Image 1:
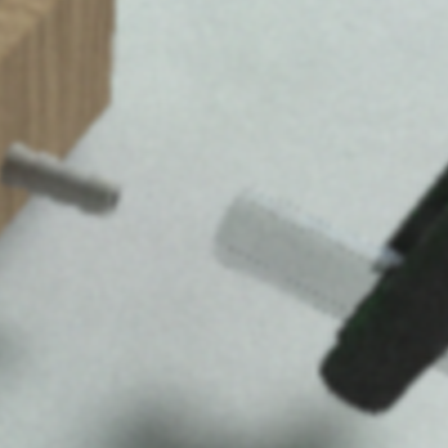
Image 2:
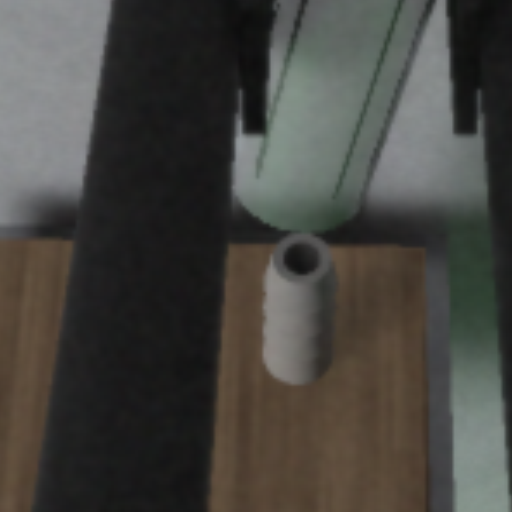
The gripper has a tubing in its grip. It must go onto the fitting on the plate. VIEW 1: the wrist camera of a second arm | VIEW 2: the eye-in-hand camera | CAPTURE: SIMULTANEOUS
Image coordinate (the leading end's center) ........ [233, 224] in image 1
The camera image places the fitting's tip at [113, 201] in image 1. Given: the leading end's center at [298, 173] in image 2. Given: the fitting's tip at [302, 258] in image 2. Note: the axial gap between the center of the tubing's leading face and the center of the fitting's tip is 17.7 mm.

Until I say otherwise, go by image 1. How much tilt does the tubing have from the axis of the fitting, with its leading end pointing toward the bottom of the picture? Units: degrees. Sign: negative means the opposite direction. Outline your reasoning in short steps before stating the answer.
Leading end at [233, 224]
10 mm back along its center line: [298, 254]
If it were straight, that would be at [303, 248]
The difference has a component of 7.6 px toward the bottom of the picture
At about 7.8 px/mm, that's 7.6 / 7.8 = 1.0 mm
Its tail end leans asin(1.0 / 10) = 6° that way, so its leading end points toward the top of the picture
Final answer: -6
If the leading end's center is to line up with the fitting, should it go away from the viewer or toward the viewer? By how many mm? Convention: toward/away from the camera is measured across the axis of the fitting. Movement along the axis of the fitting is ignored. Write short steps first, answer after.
Image 1: leading end at [233, 224], fitting at [113, 201]
Image 2: leading end at [298, 173], fitting at [302, 258]
Let g be the gap along the axis, d the offset away from image 1's camera, and s the offset downward in image 1
s ≈ -2.4 mm
In image 1 it looks 16.2 mm out along the axis: 0.95 g + 0.32 d = 16.2
In image 2 it looks -0.5 mm across the axis (right is positive): -0.75 d + 0.67 s = -0.5
Solving: g = 17.6 mm, d = -1.5 mm
Final answer: Away, 1.5 mm
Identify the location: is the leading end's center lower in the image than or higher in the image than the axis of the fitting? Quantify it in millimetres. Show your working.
Leading end at [233, 224], fitting at [113, 201]
Gap along the axis ≈ 17.7 mm
Pushed straight on, it lands at [116, 183]
Its miss has a component of 18.0 px toward the top of the picture
Scale that way ≈ 7.37 px/mm
Offset = 18.0 / 7.37 = 2.4 mm
Final answer: Higher, 2.4 mm
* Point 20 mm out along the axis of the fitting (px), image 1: [245, 248]
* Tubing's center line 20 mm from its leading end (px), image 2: [345, 21]
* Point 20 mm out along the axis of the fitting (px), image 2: [307, 126]
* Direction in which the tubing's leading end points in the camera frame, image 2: [-0.18, 0.59, 0.79]
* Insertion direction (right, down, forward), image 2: [-0.04, 0.59, 0.80]
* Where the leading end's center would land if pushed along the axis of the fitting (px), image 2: [294, 287]
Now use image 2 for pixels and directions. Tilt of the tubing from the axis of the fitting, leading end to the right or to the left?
Left
